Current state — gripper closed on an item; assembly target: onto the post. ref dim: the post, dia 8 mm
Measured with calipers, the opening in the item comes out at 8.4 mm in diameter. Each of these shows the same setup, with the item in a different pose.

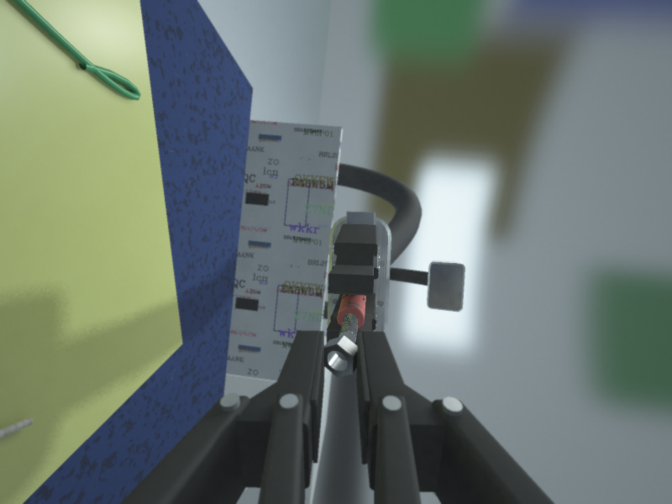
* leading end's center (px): (344, 351)
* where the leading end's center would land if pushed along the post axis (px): (347, 334)

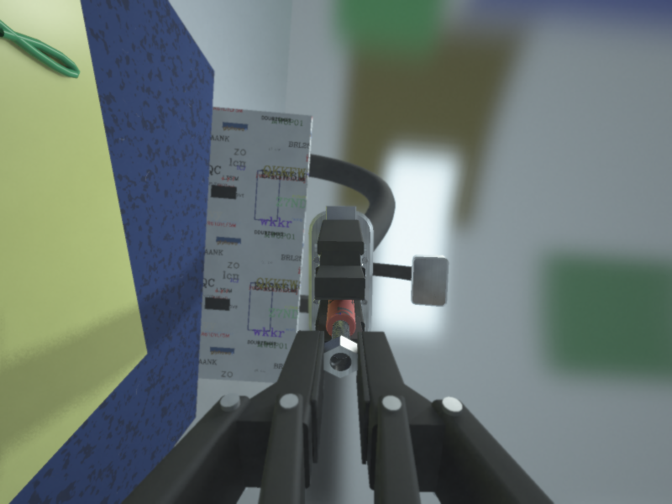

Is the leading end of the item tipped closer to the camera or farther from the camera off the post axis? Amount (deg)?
closer, 0.1 degrees
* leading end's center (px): (340, 351)
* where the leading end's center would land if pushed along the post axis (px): (340, 350)

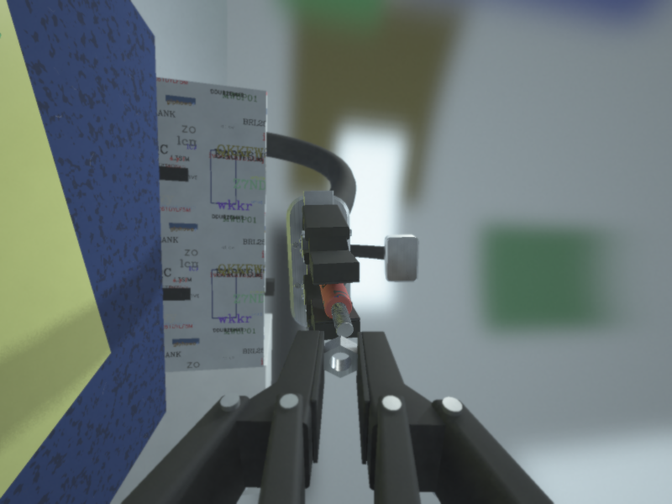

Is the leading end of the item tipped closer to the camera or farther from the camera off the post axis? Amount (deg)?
farther, 6.2 degrees
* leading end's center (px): (340, 351)
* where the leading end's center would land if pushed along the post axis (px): (336, 333)

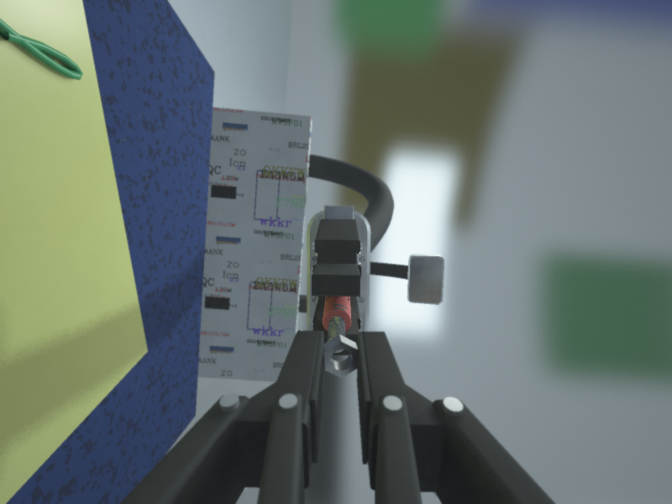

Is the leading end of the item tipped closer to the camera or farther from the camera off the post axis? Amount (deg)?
farther, 9.3 degrees
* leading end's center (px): (339, 351)
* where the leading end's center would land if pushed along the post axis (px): (339, 345)

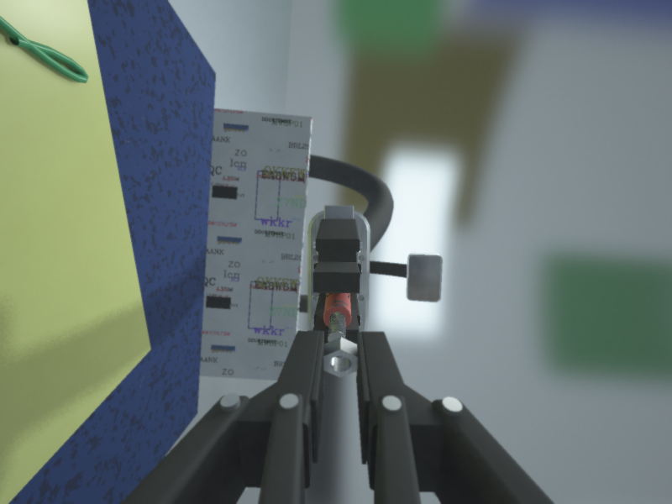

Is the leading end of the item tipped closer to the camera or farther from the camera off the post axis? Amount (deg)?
closer, 9.5 degrees
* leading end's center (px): (340, 350)
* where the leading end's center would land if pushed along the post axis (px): (340, 337)

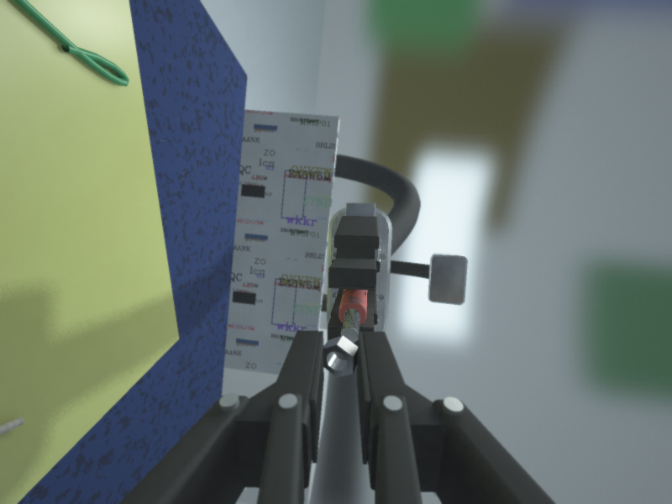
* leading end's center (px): (342, 351)
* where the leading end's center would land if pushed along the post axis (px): (344, 338)

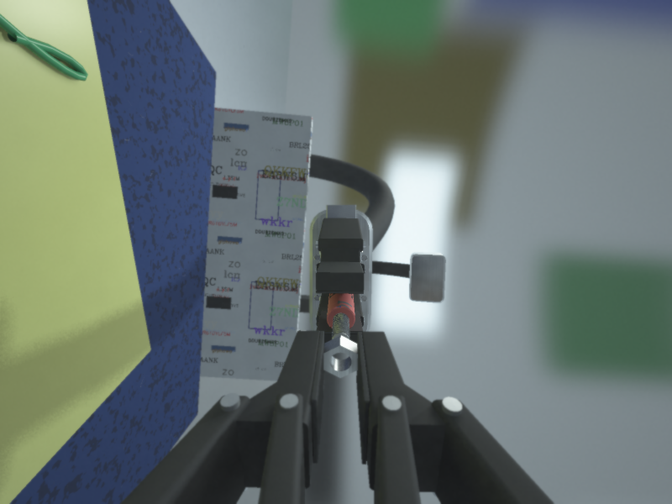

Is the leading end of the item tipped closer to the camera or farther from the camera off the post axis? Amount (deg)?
0.0 degrees
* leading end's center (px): (340, 351)
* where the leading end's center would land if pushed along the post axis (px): (340, 341)

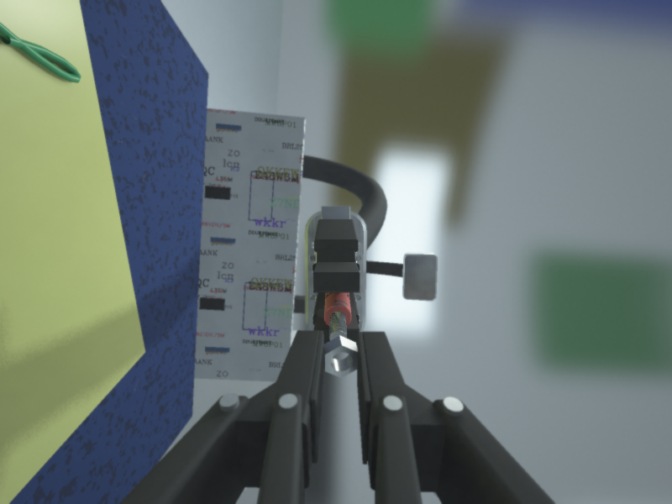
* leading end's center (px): (339, 351)
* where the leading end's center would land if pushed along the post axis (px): (339, 335)
